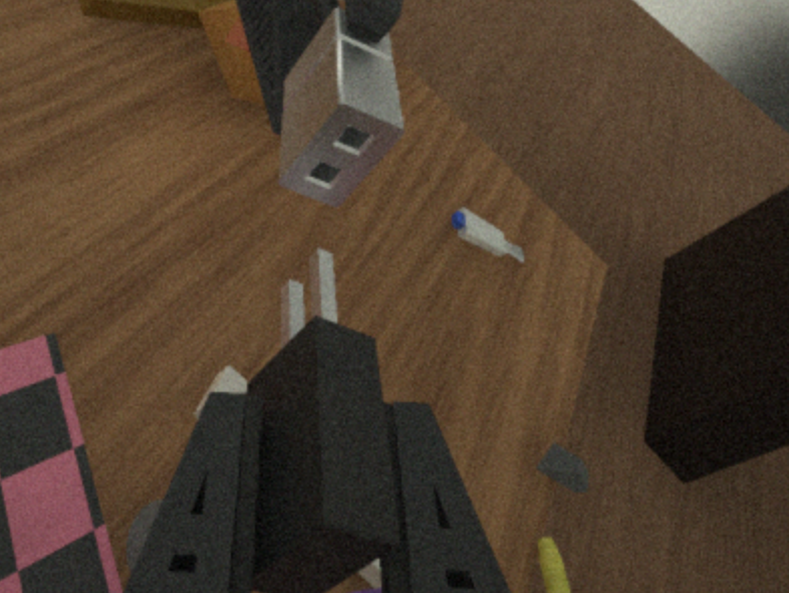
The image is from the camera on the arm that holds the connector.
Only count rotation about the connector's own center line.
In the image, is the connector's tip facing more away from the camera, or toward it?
Away
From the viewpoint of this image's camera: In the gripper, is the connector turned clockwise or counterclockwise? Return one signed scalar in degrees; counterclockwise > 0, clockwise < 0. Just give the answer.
-29
